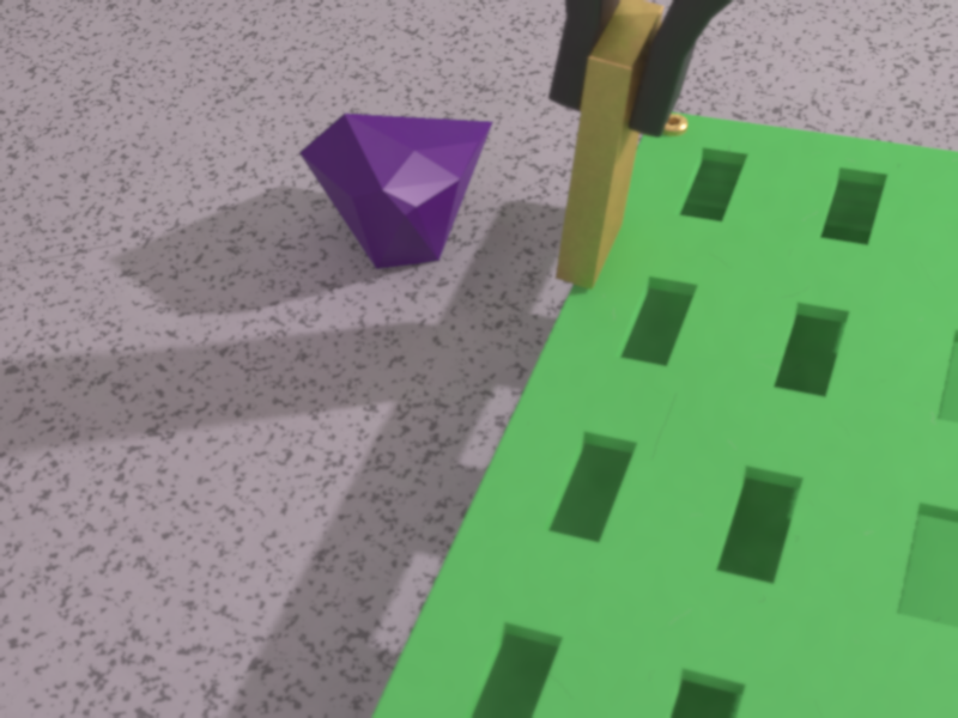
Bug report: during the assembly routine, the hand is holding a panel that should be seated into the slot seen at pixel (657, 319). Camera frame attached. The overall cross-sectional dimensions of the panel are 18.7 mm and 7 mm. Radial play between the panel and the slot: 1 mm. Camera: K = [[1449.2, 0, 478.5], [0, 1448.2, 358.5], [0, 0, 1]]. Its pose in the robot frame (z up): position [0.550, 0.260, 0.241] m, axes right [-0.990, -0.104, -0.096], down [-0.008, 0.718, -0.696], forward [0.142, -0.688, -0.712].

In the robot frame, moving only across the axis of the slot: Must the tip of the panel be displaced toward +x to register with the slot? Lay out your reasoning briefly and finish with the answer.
Move to the right ≈ 11.7 mm, along [-1.00, -0.06, 0.00]
Move away from the viewer ≈ -17.5 mm, along [0.06, -1.00, 0.00]
x: 11.7 × -1.0 + -17.5 × 0.06 = -12.8 mm
Answer: no
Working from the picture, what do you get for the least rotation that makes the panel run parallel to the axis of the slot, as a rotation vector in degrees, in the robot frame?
[1, 10, 0]
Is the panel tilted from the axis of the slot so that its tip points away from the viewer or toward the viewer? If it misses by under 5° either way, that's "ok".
ok
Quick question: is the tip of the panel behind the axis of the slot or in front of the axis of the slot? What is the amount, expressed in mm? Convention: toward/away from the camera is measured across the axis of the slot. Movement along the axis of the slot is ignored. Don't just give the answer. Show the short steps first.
Tip at x=589, y=251, slot at x=657, y=319
Gap along the axis ≈ 0.9 mm
Pushed straight in, it lands at x=589, y=255
Its miss has a component of 67.1 px away from the viewer
Scale that way ≈ 3.84 px/mm
Offset = 67.1 / 3.84 = 17.5 mm
Answer: behind, 17.5 mm
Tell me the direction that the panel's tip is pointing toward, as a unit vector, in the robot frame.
[0.17, -0.02, -0.99]
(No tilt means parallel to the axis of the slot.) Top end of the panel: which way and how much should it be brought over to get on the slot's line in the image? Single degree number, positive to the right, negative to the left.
-10°
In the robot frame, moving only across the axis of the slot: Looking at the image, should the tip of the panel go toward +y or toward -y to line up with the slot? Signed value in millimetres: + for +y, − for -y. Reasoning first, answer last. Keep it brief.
Move to the right ≈ 11.7 mm, along [-1.00, -0.06, 0.00]
Move away from the viewer ≈ -17.5 mm, along [0.06, -1.00, 0.00]
y: 11.7 × -0.06 + -17.5 × -1.0 = 16.8 mm
Answer: +16.8
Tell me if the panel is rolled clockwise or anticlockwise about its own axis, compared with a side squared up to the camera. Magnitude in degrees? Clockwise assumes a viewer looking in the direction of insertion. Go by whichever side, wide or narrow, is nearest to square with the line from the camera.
clockwise, 11°
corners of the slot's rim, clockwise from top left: x=648, y=276, x=698, y=284, x=666, y=366, x=615, y=356
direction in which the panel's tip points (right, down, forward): [-0.07, 0.67, 0.74]
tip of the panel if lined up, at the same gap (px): x=657, y=316
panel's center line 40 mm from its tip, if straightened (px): x=578, y=67
